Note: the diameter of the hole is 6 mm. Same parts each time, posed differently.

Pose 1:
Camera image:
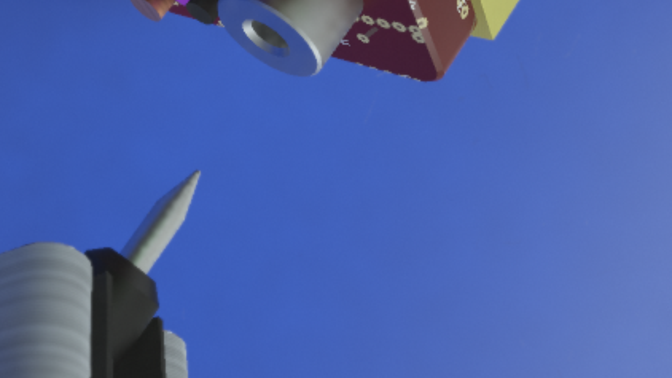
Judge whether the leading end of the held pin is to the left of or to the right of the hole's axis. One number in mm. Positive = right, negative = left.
3.3
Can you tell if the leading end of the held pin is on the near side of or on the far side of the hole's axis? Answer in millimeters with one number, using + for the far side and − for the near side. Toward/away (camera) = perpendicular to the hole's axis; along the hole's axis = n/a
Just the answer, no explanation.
-2.4
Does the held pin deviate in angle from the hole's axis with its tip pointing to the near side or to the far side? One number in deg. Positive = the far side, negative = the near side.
-1
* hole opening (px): [265, 38]
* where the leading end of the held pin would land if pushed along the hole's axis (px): [290, 46]

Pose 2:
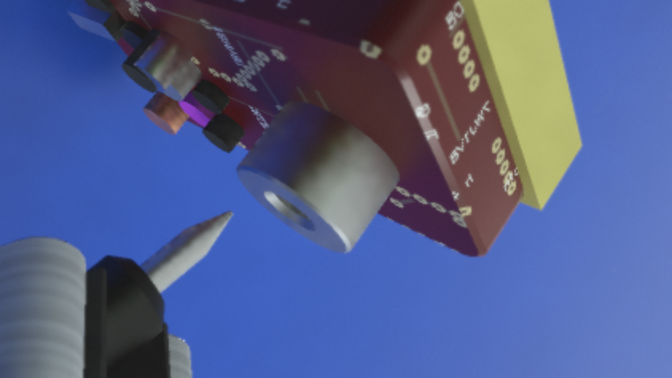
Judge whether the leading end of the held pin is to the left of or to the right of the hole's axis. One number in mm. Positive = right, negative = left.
-5.7
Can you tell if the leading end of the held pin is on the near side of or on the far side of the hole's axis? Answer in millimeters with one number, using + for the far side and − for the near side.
2.4
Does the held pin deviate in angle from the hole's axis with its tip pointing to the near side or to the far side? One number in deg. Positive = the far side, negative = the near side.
9
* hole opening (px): [289, 211]
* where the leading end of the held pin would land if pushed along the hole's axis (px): [250, 186]

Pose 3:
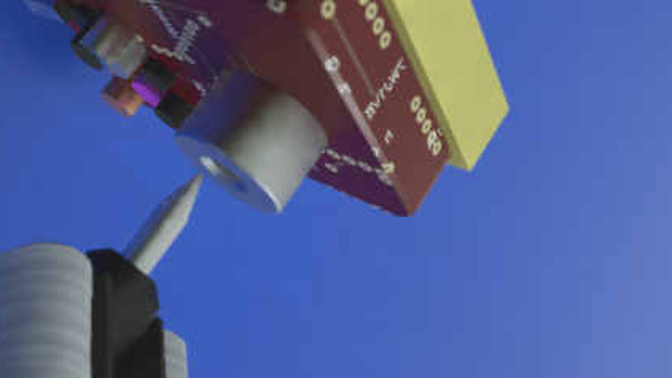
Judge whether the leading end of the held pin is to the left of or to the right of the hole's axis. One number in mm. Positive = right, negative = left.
-2.4
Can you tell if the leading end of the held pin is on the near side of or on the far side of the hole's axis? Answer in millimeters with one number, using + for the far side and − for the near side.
-2.5
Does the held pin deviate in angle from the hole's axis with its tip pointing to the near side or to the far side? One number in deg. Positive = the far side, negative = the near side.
0
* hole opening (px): [224, 174]
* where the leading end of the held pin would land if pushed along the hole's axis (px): [212, 160]

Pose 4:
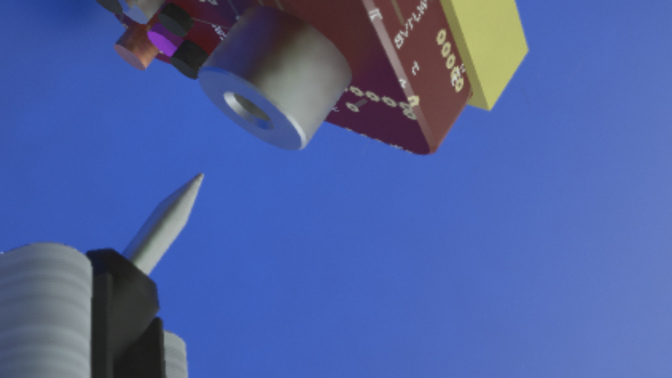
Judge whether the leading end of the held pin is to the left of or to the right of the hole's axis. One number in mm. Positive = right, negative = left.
0.0
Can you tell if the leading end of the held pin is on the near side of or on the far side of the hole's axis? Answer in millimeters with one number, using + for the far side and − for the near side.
0.0
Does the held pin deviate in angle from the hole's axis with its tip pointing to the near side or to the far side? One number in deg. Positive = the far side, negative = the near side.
0
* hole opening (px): [248, 111]
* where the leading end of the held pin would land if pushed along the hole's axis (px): [248, 111]

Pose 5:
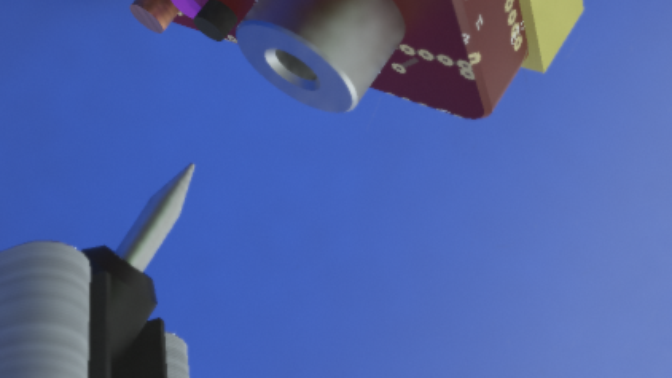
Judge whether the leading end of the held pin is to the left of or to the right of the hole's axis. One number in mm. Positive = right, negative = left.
-2.8
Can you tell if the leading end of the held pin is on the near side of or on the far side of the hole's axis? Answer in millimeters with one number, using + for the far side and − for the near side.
6.4
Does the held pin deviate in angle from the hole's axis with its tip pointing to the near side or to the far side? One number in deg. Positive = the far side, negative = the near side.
-5
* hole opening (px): [292, 69]
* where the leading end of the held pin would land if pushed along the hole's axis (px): [262, 71]

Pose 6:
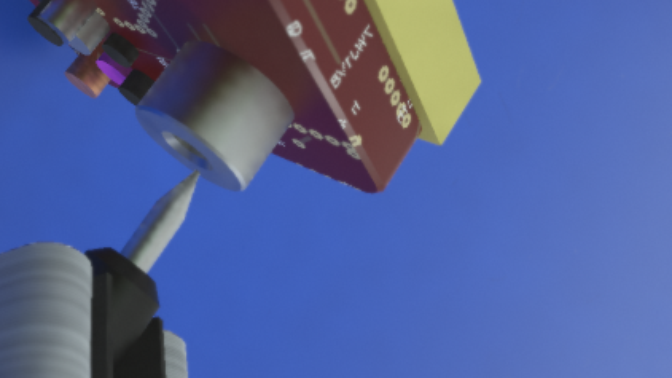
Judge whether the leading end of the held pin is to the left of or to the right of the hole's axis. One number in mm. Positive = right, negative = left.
2.6
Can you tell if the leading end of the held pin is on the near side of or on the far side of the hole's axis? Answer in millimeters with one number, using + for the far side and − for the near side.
2.8
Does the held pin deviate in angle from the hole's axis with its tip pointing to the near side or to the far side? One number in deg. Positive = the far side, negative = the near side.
0
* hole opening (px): [187, 151]
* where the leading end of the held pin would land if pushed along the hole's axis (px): [200, 167]

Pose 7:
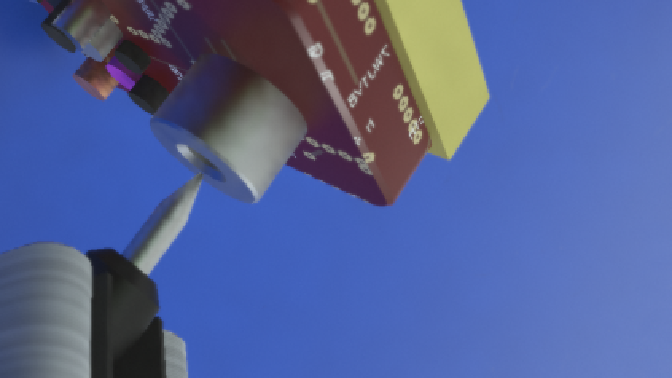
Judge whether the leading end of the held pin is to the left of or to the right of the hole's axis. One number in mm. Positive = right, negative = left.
0.9
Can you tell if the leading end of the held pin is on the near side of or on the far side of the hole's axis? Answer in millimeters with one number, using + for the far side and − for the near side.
1.2
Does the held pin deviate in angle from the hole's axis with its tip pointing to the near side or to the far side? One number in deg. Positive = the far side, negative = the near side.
0
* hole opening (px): [200, 162]
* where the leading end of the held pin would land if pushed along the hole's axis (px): [205, 168]

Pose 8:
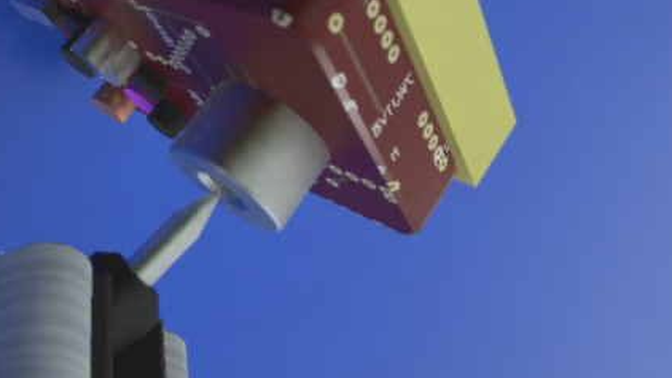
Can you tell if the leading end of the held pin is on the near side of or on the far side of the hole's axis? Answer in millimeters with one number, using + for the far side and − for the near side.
-1.4
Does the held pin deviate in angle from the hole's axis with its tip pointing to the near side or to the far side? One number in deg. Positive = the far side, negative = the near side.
-7
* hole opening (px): [221, 191]
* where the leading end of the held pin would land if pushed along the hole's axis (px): [222, 188]
